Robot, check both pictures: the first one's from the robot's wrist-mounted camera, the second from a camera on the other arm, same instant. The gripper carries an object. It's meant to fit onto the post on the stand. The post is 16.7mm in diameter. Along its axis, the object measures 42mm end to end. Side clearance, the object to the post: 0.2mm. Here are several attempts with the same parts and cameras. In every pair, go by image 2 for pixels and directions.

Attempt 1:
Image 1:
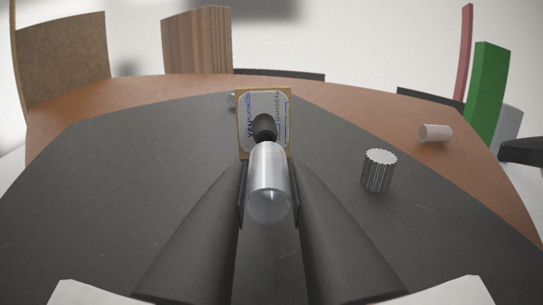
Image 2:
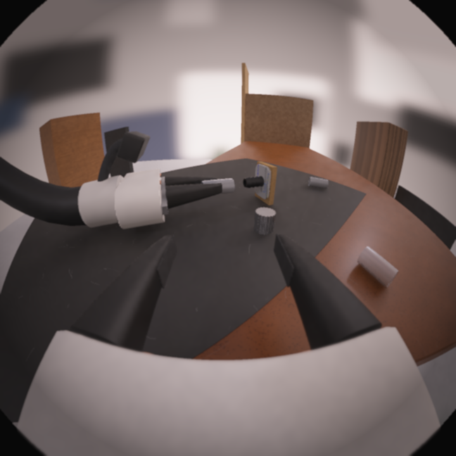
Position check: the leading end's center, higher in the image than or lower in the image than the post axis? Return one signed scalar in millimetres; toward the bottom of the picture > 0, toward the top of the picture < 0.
2
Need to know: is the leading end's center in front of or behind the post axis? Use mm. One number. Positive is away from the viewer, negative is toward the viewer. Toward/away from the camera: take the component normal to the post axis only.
1
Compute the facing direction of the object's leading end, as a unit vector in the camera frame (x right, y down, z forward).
[0.94, -0.16, 0.30]

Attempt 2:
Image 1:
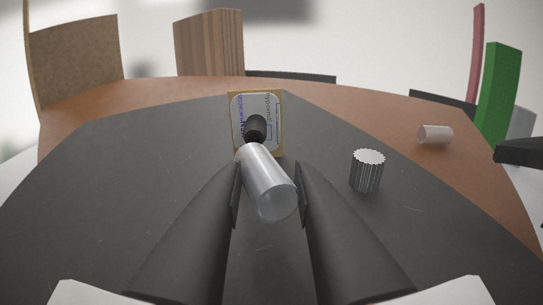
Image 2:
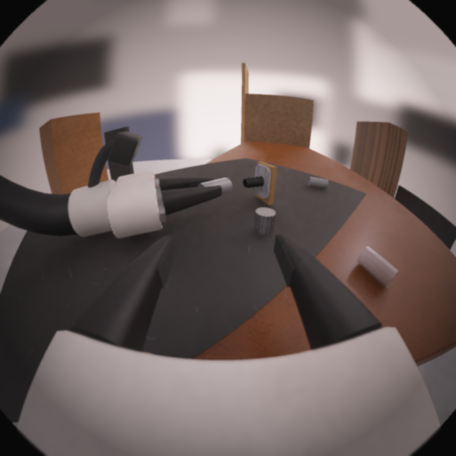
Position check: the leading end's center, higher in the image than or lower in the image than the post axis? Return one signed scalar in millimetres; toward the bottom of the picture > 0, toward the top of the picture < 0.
0
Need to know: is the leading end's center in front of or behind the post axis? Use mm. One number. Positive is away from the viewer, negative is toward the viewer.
0
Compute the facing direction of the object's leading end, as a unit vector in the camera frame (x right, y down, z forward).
[0.75, -0.33, 0.57]
